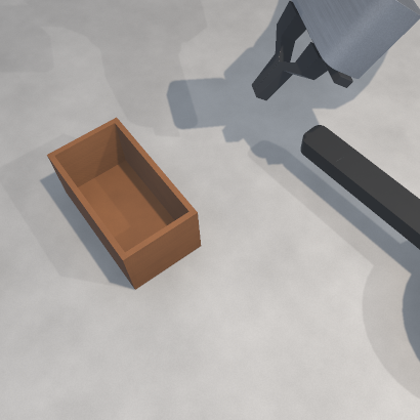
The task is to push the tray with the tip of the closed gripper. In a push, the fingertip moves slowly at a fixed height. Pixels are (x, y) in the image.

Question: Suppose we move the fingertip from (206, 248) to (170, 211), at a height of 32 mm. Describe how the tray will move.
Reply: It slides, and turns counterclockwise by about 10° (seen from above).
